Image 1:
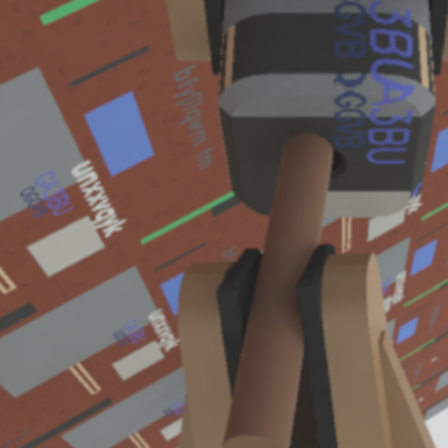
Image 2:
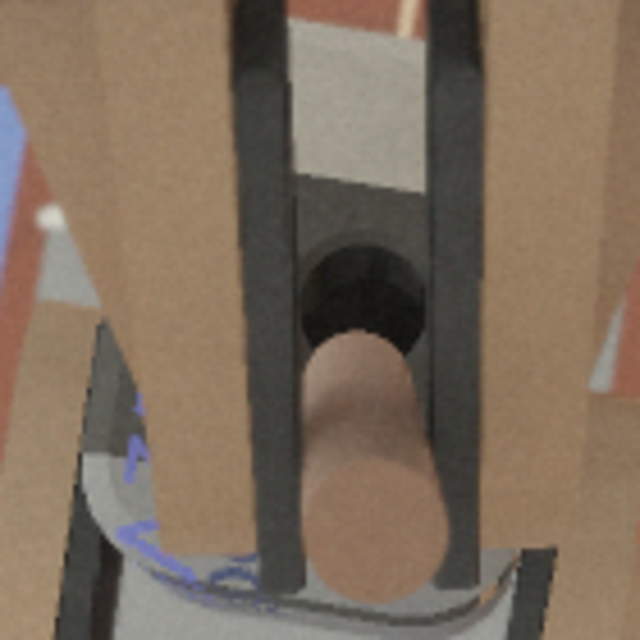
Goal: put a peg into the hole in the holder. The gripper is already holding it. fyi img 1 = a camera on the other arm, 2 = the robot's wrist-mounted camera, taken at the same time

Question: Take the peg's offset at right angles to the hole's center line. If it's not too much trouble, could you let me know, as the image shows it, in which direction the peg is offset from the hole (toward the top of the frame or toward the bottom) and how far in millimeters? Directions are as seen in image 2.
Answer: Toward the bottom of the frame, 4.3 mm

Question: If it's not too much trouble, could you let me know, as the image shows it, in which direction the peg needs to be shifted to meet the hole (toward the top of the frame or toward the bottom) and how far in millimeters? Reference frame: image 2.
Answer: Toward the top of the frame, 4.3 mm

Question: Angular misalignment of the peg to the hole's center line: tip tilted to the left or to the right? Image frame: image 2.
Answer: left

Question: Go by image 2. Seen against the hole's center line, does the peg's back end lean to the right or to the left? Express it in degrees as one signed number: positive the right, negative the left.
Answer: 3

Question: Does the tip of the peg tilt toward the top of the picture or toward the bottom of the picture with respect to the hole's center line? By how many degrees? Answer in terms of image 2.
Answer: up, 17°

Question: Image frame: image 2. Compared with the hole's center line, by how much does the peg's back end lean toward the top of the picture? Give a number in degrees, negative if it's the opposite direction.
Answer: -17
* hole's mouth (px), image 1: [313, 164]
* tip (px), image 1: [308, 152]
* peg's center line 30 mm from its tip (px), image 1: [269, 370]
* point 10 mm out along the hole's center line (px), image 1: [312, 241]
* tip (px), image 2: [357, 386]
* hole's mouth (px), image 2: [362, 305]
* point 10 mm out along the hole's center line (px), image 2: [355, 265]
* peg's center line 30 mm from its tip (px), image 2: [370, 491]
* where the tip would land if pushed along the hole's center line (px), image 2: [358, 389]
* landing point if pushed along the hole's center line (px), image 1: [308, 144]

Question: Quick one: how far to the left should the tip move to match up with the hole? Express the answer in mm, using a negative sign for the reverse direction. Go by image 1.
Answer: -0.6

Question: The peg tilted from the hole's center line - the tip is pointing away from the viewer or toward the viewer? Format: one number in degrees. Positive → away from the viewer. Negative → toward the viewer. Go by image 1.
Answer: 17

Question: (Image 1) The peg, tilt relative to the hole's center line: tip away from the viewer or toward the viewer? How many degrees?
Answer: away, 17°
